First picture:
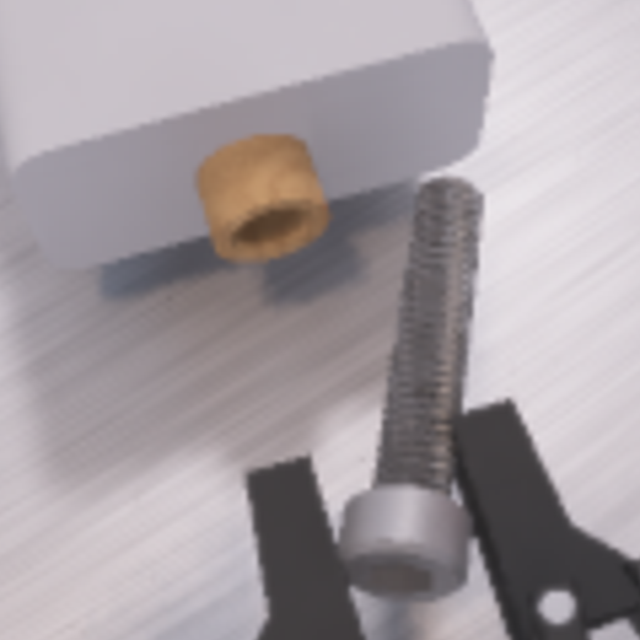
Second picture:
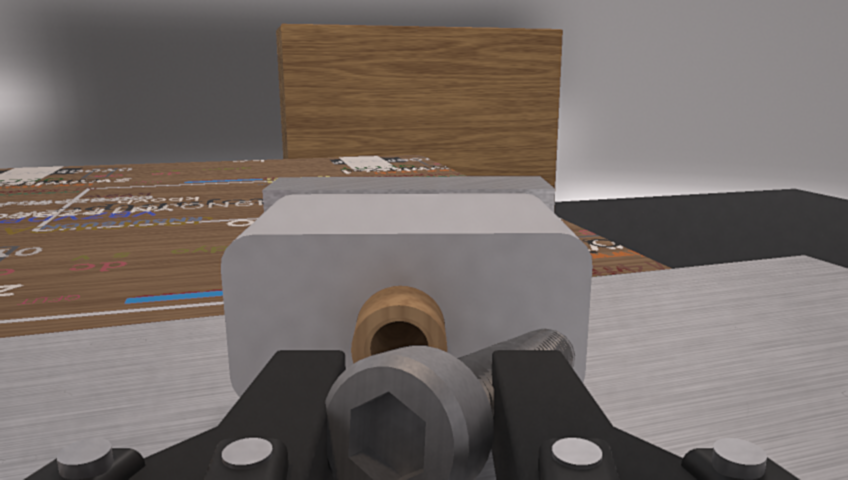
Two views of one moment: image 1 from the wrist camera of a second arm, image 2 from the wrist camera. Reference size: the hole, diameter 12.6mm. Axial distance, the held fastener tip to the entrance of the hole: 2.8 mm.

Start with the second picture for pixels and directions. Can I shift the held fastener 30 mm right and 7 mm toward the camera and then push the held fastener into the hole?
No. That move goes the wrong way. Tilt the held fastener's tail end 21.5 deg right and 20.8 deg away from the camera, pivoting on its tip. Shift the held fastener 30 mm left and 7 mm toward the camera. Then push it straight in.
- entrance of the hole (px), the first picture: [272, 231]
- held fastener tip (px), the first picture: [450, 197]
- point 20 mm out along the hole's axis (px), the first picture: [306, 335]
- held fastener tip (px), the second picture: [547, 356]
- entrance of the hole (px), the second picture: [399, 350]
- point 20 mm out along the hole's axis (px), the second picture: [396, 394]
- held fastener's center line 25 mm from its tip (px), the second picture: [512, 374]
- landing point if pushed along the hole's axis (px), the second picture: [545, 350]
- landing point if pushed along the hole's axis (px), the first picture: [445, 184]
